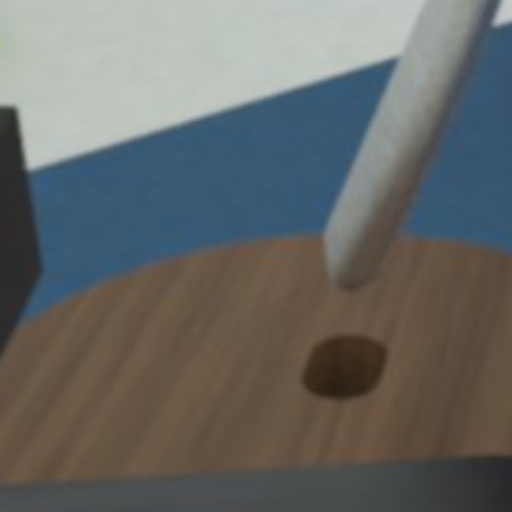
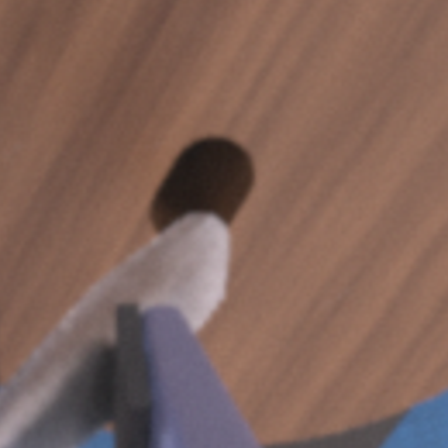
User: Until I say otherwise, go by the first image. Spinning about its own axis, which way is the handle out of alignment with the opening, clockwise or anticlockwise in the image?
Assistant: It's out anticlockwise.
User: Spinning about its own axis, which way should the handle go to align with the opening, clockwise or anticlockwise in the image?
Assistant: It should go clockwise.
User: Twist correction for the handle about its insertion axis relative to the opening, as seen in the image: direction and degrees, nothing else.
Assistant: clockwise 27°
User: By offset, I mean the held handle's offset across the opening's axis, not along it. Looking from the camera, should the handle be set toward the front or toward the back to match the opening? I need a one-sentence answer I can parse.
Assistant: It should be set toward the front.
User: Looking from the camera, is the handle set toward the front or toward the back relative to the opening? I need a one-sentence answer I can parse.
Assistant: It is set toward the back.
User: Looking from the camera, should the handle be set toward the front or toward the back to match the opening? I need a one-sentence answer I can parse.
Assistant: It should be set toward the front.
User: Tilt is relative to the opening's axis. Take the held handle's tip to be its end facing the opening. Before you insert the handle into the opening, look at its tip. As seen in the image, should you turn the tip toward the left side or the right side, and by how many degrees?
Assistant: The right side, 20 degrees
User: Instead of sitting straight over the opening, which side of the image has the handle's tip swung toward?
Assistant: Left
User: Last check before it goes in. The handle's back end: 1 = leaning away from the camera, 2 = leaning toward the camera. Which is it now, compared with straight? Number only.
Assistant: 2
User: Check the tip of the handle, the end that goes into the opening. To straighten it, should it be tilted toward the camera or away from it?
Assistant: Toward the camera
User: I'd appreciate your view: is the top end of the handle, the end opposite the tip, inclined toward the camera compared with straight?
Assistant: Yes
